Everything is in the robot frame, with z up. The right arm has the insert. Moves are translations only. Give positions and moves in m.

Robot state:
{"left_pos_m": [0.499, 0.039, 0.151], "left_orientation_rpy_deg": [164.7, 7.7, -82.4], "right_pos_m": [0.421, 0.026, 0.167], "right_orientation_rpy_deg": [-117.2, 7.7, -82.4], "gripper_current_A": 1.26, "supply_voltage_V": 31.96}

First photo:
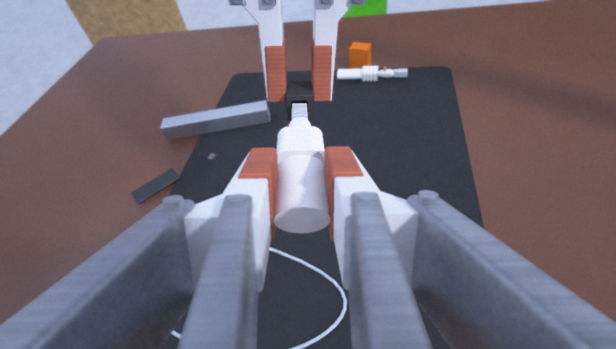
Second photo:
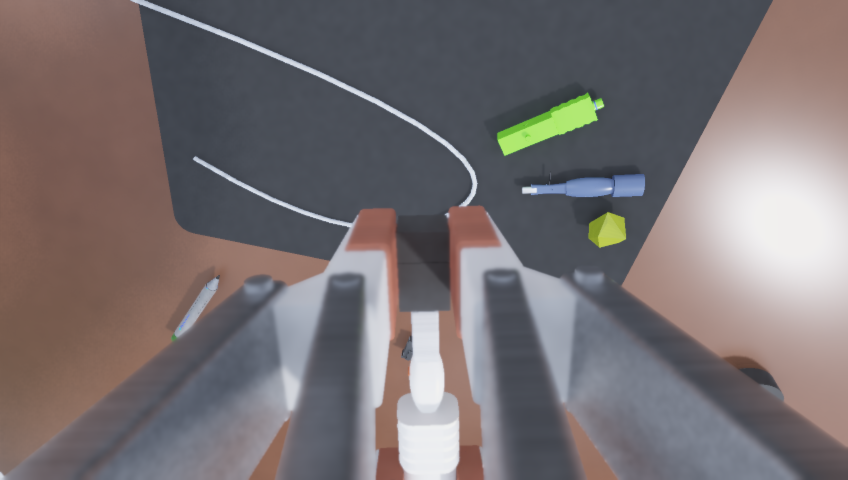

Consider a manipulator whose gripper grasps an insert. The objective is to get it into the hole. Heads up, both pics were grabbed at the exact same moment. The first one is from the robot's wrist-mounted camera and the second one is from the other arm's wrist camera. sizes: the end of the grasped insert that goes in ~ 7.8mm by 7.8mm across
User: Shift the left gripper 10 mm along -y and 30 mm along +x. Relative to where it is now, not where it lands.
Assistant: [0.030, -0.010, 0.000]
